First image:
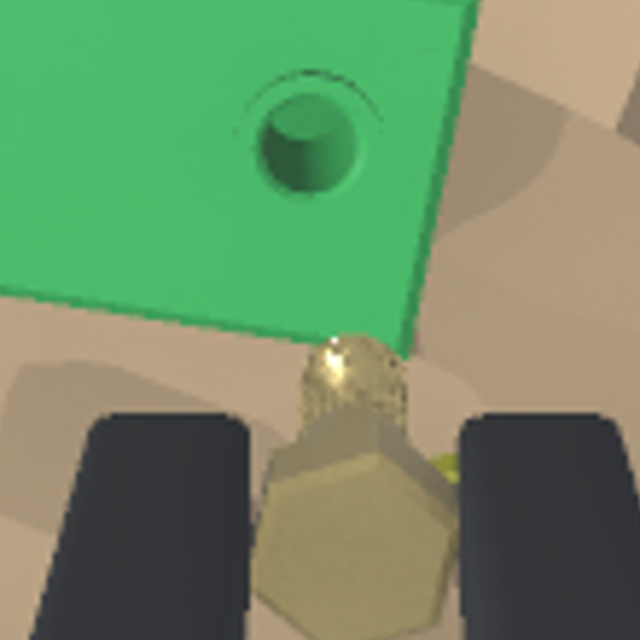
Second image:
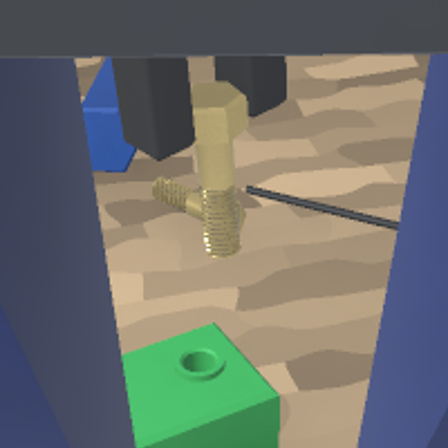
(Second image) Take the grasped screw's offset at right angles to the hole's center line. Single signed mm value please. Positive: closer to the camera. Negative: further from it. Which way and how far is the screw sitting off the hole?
5.9
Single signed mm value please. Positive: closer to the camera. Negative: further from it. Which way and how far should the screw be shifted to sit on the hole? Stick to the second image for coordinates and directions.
-5.9
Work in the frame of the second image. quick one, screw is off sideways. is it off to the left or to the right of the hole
to the right
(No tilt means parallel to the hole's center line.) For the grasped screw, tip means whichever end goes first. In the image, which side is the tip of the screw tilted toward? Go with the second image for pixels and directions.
Right
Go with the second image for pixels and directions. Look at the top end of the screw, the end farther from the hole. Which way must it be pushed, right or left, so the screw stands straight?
Right
